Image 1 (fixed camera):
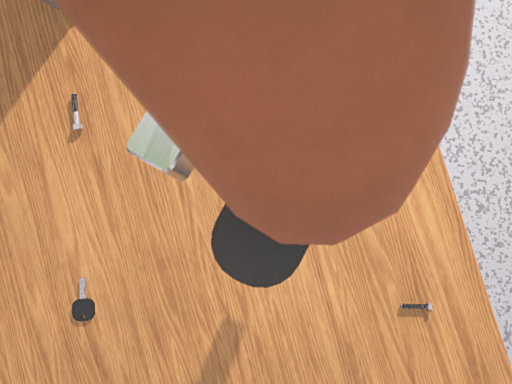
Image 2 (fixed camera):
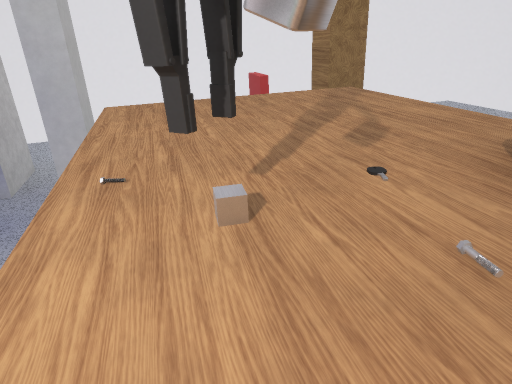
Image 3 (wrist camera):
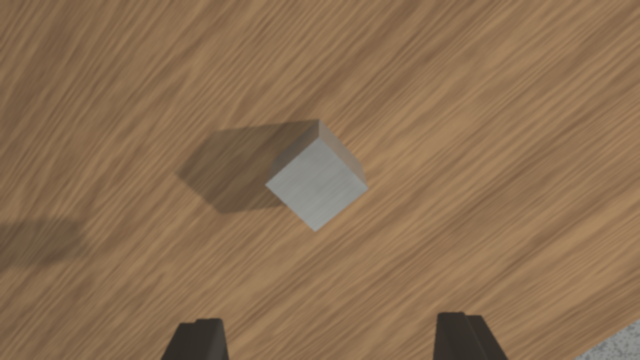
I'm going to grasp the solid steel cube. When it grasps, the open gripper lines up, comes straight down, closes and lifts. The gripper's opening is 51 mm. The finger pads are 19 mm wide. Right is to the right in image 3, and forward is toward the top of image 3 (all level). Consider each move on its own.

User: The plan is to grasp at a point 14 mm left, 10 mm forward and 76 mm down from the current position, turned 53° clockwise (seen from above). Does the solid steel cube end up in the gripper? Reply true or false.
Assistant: true

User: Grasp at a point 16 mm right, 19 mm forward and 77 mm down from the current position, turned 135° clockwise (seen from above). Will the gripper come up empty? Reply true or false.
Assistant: true

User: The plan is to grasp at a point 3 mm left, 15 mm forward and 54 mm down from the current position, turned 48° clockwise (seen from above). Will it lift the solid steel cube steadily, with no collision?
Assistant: No.

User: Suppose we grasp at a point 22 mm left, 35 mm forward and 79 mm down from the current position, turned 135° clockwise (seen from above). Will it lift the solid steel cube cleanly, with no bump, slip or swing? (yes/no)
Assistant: no

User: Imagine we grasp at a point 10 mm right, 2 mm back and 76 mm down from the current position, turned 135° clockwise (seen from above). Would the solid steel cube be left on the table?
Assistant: Yes.

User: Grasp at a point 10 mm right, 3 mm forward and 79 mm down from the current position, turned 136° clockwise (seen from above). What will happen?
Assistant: It's held firmly, and lifts cleanly.

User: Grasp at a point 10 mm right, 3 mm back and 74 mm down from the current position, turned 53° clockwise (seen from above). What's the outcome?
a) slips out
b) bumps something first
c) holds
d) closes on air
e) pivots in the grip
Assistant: b
